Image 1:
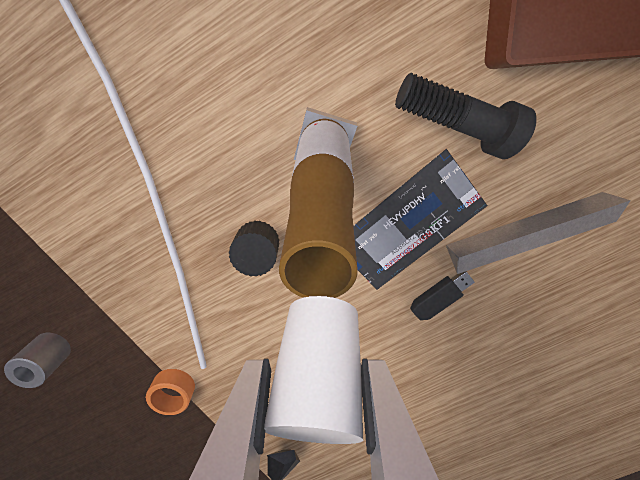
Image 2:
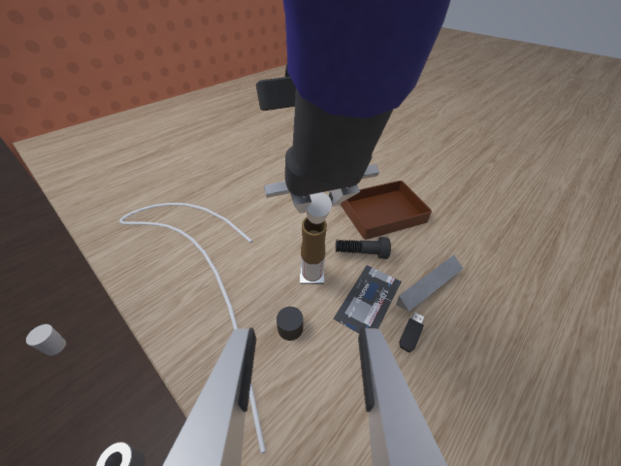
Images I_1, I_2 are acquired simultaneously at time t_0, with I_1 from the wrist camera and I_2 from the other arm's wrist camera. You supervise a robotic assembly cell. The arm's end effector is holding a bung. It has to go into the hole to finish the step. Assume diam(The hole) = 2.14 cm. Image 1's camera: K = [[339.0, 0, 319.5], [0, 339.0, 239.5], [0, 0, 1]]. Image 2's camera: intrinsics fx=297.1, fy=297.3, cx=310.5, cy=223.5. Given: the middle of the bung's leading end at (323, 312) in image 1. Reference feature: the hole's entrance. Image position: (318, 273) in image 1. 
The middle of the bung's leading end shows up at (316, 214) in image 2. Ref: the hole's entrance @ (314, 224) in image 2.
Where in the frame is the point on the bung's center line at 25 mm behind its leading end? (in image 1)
(314, 411)
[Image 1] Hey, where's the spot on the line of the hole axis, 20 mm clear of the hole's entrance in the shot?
(315, 321)
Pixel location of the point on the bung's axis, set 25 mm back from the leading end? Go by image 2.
(318, 206)
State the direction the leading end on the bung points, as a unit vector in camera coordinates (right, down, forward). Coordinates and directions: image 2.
[-0.04, 0.25, 0.97]
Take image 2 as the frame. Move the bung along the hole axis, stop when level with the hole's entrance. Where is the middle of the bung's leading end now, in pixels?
(316, 223)
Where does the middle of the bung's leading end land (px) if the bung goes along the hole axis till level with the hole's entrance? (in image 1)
(324, 272)
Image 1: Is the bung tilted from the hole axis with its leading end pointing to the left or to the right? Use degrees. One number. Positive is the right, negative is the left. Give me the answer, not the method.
+3
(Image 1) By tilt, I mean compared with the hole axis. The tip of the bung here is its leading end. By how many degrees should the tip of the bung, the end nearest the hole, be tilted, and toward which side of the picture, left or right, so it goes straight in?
3° to the left
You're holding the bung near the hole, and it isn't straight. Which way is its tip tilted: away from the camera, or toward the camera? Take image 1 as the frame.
toward
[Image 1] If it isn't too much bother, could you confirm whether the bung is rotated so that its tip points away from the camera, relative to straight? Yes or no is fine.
No
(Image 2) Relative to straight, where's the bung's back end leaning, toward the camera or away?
It's leaning toward the camera.
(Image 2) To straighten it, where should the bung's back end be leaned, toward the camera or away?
It should be leaned away from the camera.
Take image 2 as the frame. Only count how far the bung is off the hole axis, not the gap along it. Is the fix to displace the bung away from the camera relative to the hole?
No
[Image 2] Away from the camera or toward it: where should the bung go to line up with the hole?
Toward it
